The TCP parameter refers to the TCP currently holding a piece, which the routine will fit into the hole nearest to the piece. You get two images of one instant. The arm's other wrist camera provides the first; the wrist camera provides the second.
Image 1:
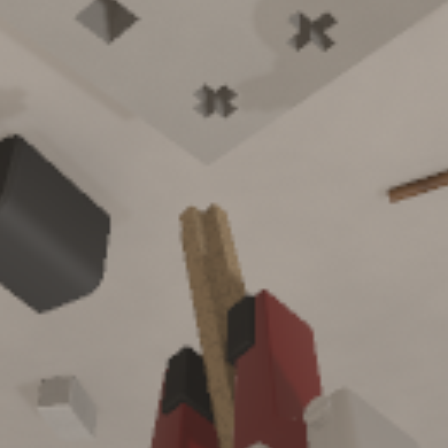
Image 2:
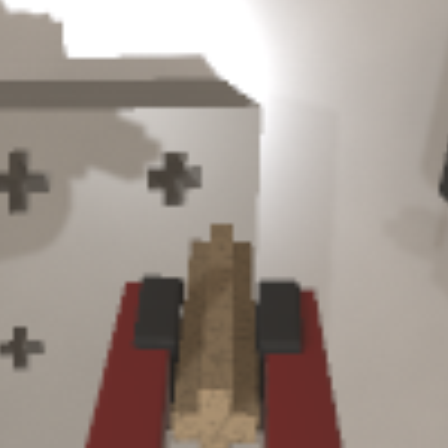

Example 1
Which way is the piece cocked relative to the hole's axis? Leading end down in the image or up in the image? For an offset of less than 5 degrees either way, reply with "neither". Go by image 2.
neither
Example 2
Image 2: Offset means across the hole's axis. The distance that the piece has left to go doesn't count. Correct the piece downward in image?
No
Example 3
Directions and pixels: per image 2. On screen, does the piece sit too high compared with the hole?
No
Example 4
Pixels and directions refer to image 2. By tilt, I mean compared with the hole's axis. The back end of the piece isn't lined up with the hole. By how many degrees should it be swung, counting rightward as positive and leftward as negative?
+15°
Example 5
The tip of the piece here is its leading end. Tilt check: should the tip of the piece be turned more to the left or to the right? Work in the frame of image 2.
left
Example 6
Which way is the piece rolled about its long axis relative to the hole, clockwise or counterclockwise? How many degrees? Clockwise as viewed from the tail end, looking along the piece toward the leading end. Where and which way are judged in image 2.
0 degrees
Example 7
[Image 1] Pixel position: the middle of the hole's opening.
(215, 101)
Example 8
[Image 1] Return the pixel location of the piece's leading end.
(202, 221)
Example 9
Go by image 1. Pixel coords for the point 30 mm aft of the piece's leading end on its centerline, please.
(223, 315)
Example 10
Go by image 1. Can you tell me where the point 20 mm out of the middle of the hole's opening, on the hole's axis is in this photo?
(212, 158)
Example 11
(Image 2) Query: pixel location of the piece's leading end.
(221, 251)
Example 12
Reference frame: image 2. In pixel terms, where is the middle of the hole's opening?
(175, 178)
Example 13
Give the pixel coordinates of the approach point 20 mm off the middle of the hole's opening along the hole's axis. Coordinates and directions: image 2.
(197, 205)
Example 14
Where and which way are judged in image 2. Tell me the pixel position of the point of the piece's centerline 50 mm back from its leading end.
(217, 366)
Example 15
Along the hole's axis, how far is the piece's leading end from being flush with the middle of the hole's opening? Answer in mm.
41.3 mm
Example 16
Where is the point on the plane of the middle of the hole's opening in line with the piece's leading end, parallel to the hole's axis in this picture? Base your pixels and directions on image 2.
(171, 189)
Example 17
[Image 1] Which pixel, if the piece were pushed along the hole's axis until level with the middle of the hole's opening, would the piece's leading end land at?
(210, 95)
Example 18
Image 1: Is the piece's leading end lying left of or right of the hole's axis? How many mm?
left, 1.3 mm
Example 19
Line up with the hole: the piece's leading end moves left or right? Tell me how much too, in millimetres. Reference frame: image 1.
right, 1.3 mm
